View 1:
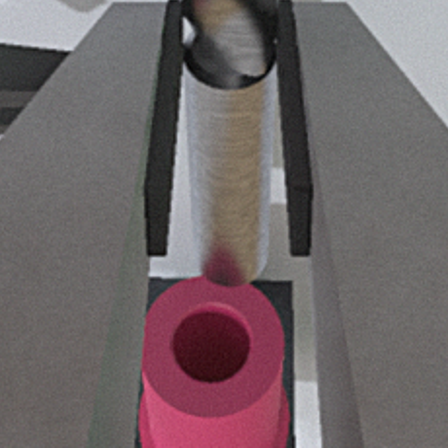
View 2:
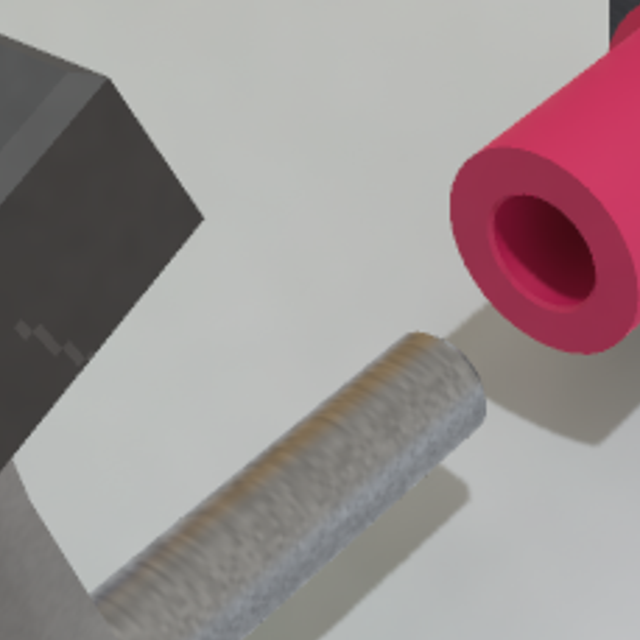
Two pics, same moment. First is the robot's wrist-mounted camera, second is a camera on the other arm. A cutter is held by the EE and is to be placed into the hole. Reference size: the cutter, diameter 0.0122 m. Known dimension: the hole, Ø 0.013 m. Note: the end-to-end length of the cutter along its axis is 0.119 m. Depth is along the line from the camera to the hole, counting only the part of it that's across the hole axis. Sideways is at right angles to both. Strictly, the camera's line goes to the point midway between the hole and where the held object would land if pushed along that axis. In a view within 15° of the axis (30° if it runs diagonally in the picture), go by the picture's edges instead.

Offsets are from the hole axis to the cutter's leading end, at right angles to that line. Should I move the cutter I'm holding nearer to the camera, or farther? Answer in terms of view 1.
I should move it nearer.

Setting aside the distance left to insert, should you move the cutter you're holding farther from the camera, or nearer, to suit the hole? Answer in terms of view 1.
Nearer

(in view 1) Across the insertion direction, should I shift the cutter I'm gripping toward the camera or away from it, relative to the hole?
I should shift it toward the camera.

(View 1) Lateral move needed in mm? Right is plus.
-3.4 mm

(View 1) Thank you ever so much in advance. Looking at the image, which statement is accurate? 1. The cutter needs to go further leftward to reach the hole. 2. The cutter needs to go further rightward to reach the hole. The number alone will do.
1

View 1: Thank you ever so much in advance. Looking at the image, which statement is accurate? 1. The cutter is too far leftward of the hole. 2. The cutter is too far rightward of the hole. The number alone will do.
2
